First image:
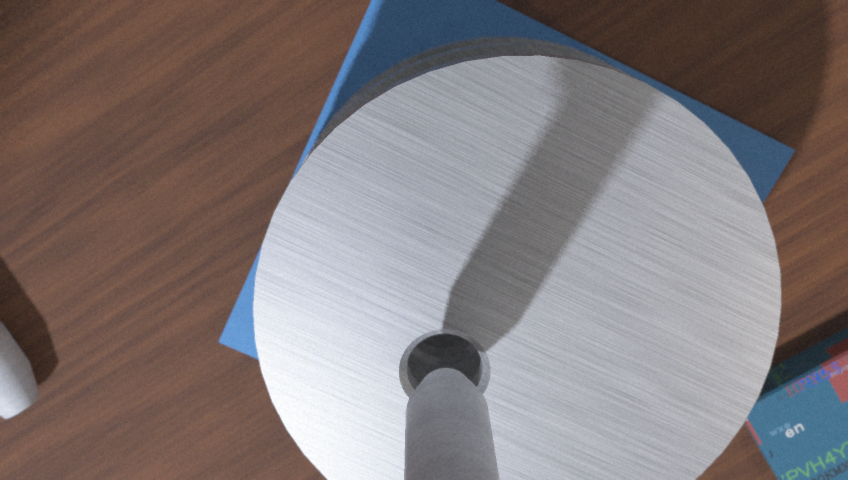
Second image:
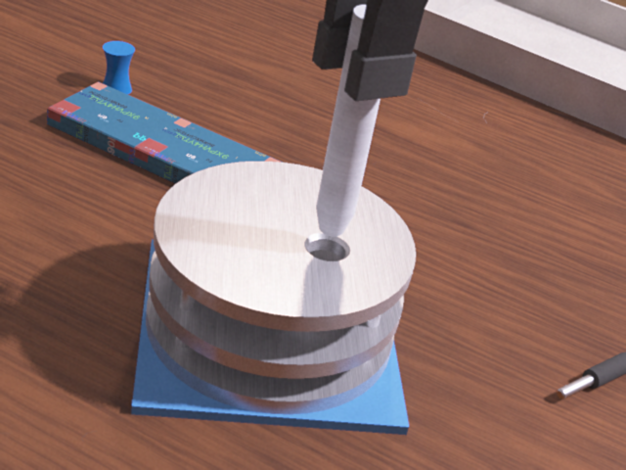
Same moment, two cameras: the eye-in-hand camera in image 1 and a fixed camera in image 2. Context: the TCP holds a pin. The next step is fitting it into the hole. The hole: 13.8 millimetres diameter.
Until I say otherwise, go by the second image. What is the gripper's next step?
It's lined up and straight, so push it straight in.
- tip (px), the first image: [445, 391]
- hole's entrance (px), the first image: [444, 372]
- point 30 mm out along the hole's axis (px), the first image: [449, 457]
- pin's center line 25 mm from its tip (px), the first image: [450, 468]
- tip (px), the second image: [331, 229]
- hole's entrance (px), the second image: [327, 247]
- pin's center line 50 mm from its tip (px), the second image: [357, 101]
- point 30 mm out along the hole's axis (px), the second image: [342, 175]
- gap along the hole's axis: 8 mm
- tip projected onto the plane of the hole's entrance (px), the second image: [327, 247]
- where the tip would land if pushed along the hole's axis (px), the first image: [444, 372]
